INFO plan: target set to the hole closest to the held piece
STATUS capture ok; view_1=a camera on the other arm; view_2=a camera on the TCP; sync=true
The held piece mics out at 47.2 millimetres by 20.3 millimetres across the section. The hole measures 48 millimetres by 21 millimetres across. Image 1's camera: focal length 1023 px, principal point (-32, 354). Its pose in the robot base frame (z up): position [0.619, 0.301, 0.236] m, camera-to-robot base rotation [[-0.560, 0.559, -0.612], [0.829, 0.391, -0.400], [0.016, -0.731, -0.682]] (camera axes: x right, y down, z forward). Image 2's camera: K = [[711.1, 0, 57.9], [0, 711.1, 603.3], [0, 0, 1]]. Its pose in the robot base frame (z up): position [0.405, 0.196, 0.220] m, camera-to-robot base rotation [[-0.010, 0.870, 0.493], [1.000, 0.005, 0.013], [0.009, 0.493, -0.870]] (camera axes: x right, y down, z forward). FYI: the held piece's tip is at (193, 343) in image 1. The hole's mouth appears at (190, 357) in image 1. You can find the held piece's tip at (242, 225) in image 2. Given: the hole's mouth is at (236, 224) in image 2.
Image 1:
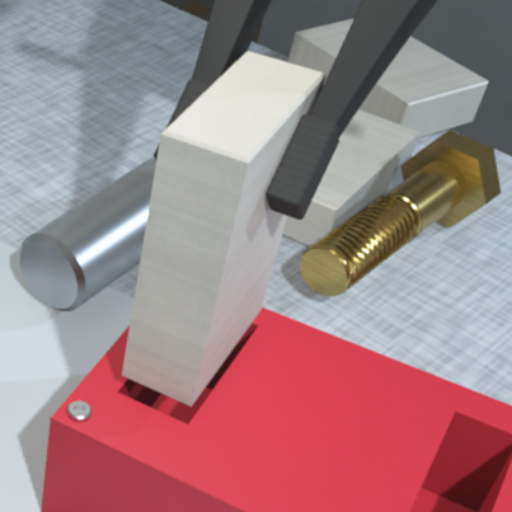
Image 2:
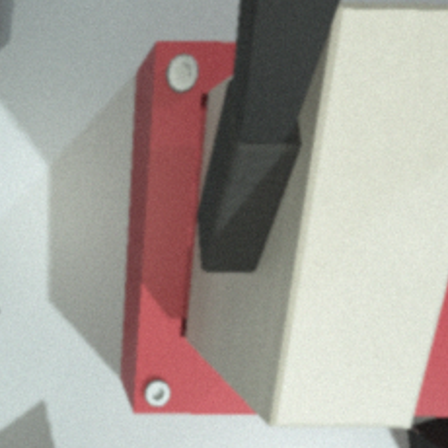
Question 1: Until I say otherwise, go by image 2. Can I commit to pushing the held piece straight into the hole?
Yes. It's lined up and straight, so slide it straight in.
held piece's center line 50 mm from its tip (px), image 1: (227, 191)
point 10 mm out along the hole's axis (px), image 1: (196, 331)
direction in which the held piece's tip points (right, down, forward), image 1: [-0.01, 0.73, 0.68]
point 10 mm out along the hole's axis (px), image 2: (247, 226)
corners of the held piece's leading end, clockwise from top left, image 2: (211, 96), (304, 97), (269, 336), (188, 336)
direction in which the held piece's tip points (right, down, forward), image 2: [-0.01, -0.49, 0.87]
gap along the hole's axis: 5.5 mm
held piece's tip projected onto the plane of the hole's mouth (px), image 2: (236, 224)
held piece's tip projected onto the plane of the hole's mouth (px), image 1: (190, 357)
